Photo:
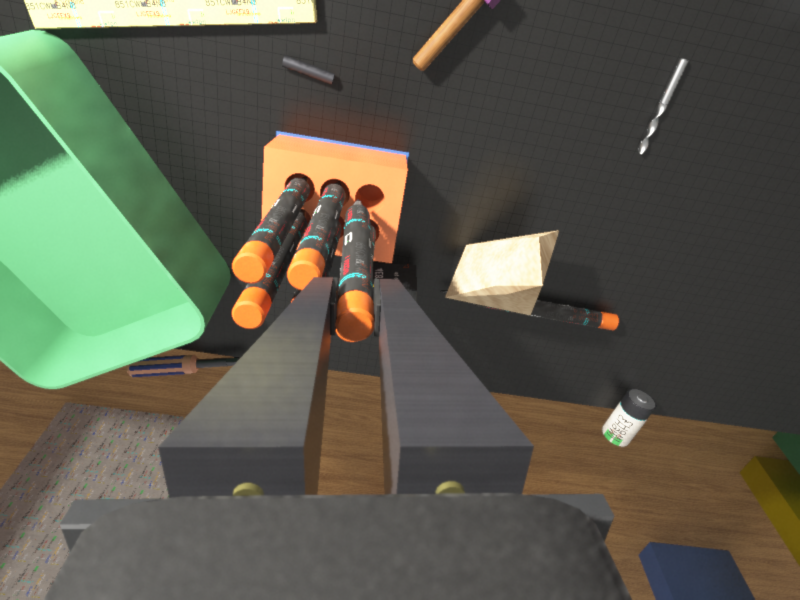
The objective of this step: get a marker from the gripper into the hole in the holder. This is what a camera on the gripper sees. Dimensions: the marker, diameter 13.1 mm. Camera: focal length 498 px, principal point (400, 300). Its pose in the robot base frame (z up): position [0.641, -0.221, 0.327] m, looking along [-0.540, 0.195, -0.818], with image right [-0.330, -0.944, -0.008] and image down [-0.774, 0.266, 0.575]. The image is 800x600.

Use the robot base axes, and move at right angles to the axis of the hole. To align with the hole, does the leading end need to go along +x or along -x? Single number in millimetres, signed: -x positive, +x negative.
3.1

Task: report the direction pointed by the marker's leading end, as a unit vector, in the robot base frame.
[-0.09, 0.11, -0.99]

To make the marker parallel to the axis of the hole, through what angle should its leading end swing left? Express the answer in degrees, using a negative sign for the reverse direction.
-3

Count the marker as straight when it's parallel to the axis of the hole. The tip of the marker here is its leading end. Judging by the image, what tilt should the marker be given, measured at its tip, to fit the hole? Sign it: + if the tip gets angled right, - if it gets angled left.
3°

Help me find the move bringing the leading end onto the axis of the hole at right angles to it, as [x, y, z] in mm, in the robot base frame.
[-3.1, -5.9, 0.0]

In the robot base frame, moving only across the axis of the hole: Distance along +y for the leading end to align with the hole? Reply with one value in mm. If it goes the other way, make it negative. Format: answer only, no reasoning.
-5.9

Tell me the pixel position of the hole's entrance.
(369, 198)

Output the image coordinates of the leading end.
(358, 200)

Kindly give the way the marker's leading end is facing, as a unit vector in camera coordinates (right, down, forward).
[-0.07, -0.47, 0.88]

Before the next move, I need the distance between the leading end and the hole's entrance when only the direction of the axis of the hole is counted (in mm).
6.2

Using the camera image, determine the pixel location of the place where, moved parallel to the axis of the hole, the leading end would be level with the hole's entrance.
(358, 197)

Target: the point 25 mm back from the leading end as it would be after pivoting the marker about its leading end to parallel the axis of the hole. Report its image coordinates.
(355, 213)

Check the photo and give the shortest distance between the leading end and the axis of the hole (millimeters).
6.7
